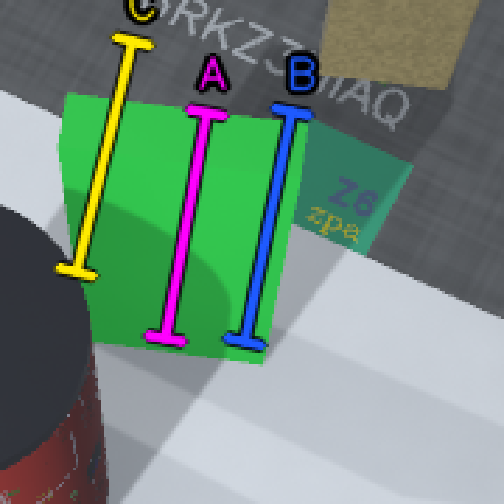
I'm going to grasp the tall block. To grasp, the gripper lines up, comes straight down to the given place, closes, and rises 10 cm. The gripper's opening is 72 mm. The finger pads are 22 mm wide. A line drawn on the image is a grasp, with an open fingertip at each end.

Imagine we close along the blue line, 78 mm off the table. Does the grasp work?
Yes.
